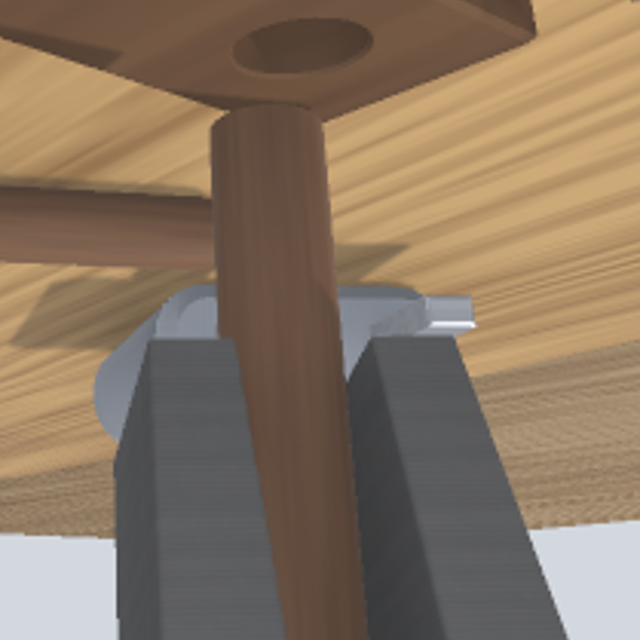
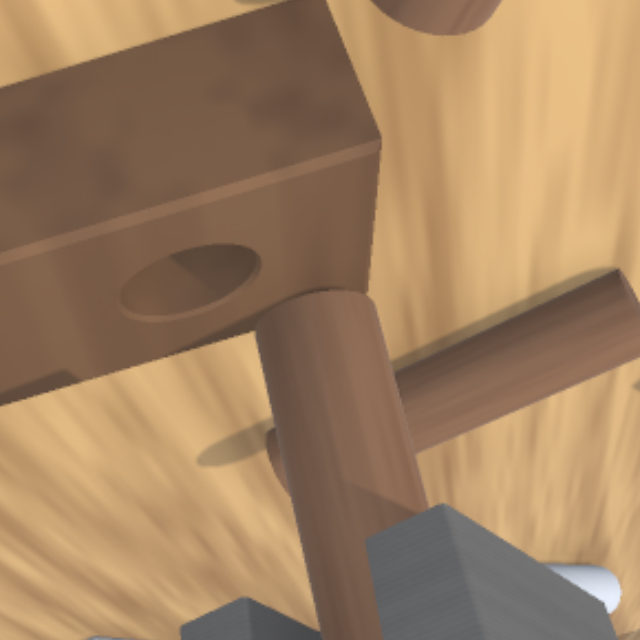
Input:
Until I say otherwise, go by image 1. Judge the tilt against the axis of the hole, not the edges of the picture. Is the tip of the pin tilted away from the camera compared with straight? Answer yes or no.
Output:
yes

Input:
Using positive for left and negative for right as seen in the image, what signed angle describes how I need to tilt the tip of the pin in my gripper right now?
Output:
2°

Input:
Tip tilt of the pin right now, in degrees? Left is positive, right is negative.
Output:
-2°

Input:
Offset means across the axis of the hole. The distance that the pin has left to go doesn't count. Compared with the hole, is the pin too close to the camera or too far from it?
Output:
Too far

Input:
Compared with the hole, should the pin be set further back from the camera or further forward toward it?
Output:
Further forward

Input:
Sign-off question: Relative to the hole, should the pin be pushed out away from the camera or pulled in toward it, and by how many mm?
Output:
In toward the camera, 12 mm

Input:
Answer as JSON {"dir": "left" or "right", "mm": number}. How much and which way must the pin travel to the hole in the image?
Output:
{"dir": "right", "mm": 3}

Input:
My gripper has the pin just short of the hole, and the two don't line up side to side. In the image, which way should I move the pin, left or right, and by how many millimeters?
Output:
Right, 3 mm
